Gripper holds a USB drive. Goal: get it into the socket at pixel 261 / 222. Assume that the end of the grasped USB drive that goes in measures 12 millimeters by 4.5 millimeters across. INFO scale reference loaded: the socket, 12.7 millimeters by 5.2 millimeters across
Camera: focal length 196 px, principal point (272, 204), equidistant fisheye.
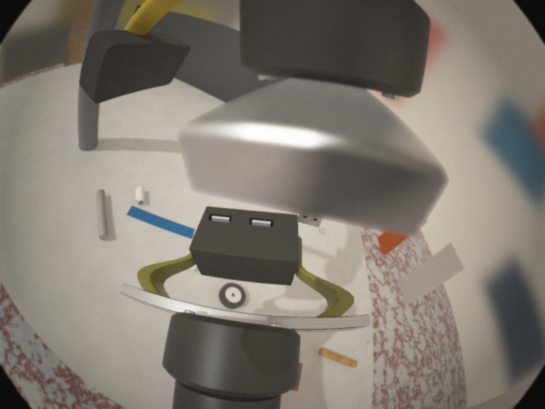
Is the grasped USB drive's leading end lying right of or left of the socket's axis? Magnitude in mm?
Right, 25 mm

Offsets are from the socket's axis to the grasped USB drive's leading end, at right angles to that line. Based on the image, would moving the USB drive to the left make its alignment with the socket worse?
No

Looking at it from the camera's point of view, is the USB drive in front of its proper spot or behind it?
behind

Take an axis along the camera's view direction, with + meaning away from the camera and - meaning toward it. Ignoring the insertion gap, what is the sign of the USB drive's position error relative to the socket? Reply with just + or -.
+

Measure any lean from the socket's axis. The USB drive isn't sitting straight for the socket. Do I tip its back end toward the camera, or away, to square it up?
Away

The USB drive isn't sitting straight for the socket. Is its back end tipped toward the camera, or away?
Toward

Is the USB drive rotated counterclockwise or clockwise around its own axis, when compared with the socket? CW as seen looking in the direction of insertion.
Clockwise

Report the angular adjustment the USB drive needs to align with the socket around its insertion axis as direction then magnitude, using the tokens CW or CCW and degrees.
CCW 13

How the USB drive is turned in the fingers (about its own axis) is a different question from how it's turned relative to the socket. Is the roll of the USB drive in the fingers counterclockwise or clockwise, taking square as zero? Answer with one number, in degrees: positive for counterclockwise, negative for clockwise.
0
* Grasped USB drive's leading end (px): (308, 221)
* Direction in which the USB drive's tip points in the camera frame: [-0.06, 0.67, 0.74]
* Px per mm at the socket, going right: 1.9
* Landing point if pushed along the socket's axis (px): (308, 223)
